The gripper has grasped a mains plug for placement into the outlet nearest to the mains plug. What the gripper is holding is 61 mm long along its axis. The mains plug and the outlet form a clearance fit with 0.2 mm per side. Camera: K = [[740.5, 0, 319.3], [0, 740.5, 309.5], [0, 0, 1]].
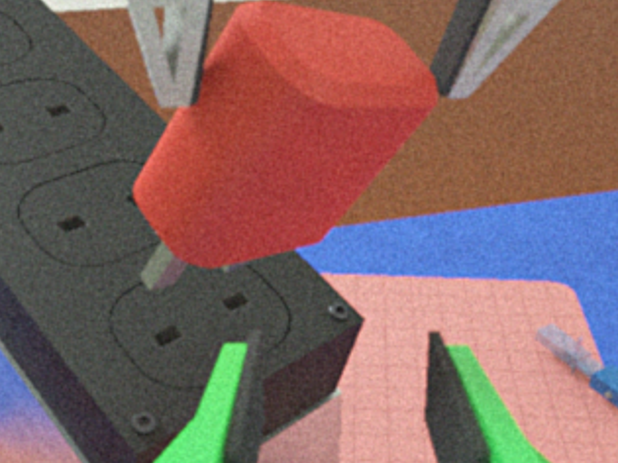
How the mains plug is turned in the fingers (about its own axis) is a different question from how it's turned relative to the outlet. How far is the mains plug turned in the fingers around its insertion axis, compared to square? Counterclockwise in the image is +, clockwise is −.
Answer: 20°
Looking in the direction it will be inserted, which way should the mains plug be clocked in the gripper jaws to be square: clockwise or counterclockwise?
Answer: Clockwise
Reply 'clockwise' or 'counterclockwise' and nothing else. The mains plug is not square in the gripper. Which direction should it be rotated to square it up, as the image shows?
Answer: clockwise
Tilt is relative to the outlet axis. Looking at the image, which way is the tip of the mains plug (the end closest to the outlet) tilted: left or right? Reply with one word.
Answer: left
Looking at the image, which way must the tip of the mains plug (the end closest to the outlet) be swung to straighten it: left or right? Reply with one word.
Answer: right
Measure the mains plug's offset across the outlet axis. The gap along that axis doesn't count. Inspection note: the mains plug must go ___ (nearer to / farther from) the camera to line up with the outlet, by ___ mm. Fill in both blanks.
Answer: Farther from, 13.0 mm
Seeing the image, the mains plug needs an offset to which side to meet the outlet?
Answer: The right
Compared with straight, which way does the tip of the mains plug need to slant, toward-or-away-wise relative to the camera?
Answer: Away from the camera
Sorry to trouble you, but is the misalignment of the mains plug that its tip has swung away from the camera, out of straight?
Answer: No
